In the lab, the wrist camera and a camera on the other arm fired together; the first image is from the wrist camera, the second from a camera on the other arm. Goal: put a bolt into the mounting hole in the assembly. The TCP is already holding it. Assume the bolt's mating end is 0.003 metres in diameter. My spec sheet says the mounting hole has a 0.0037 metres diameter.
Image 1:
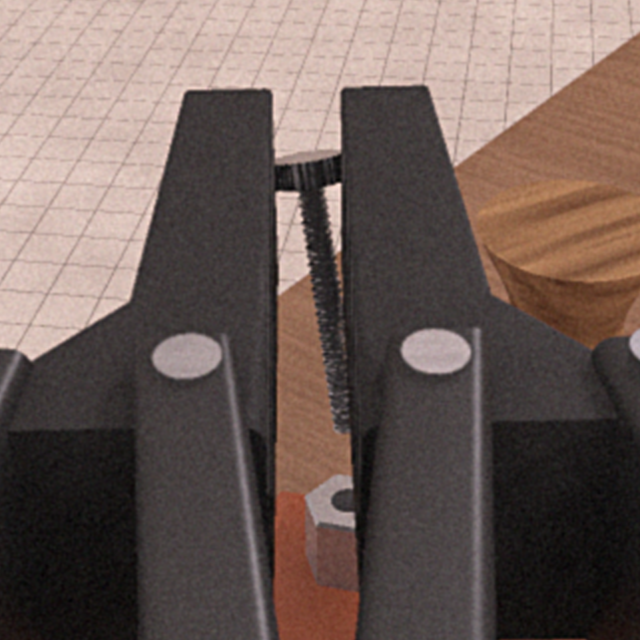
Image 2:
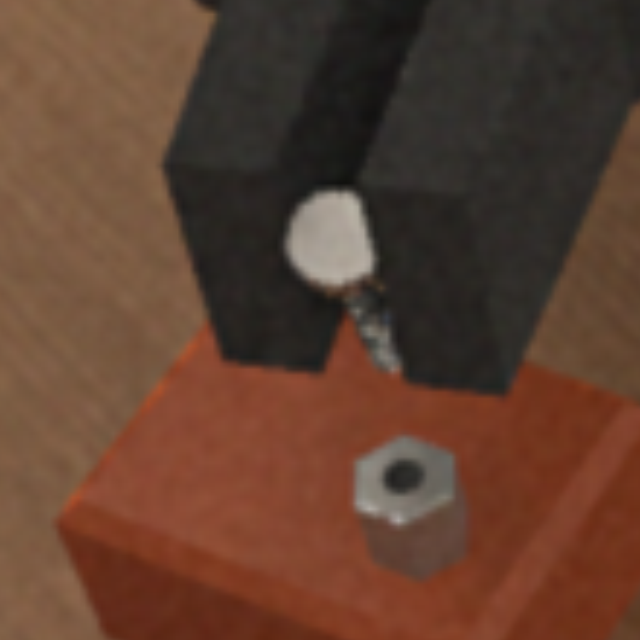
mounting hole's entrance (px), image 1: (348, 500)
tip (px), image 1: (348, 429)
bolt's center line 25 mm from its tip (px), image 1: (309, 181)
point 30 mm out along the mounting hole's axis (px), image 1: (346, 258)
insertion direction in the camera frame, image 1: [0.02, 0.87, 0.49]
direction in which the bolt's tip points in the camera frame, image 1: [0.15, 0.98, 0.16]
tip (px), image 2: (387, 355)
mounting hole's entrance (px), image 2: (403, 476)
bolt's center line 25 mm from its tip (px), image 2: (340, 249)
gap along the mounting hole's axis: 12.1 mm
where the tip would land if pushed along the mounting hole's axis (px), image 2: (414, 446)
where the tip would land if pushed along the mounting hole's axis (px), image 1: (348, 521)

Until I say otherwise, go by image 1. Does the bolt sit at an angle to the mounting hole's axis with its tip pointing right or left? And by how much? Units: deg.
right, 8 degrees

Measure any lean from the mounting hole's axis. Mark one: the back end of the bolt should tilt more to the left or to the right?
right

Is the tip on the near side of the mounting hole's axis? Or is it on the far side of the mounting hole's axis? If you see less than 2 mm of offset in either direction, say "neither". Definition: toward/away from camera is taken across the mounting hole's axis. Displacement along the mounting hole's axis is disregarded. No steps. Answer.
near side

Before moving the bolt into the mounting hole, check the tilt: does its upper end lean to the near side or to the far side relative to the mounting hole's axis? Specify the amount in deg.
far side, 20 degrees

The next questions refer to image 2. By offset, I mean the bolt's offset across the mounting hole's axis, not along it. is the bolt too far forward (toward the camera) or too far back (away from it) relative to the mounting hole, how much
too far back, 2.7 mm

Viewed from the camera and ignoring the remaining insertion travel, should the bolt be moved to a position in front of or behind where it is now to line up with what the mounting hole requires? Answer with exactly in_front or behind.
in_front
